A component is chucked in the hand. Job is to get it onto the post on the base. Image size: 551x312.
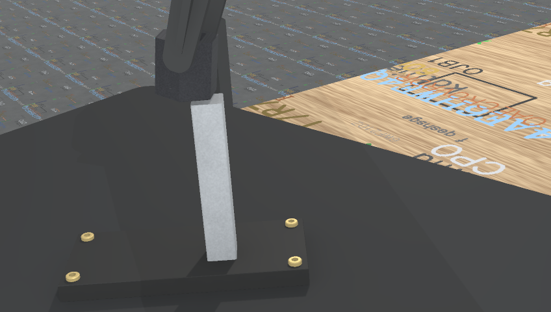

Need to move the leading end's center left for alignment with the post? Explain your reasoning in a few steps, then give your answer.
Leading end at [186, 92], post at [206, 99]
Gap along the axis ≈ 2.3 mm
Pushed straight on, it lands at [186, 97]
Its miss has a component of 20.0 px left
Scale that way ≈ 2.46 px/mm
Offset = 20.0 / 2.46 = 8.1 mm
Final answer: No
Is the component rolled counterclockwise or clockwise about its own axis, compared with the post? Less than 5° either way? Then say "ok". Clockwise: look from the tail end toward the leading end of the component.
Clockwise
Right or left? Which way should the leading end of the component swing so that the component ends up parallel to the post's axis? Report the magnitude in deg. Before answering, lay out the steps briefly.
Leading end at [186, 92]
10 mm back along its center line: [186, 68]
If it were straight, that would be at [183, 68]
The difference has a component of 3.1 px right
At about 2.49 px/mm, that's 3.1 / 2.49 = 1.2 mm
Its tail end leans asin(1.2 / 10) = 7° that way, so its leading end points left
Final answer: Right, 7°
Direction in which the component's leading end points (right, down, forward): [-0.06, 0.92, 0.38]
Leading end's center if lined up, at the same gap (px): [206, 93]
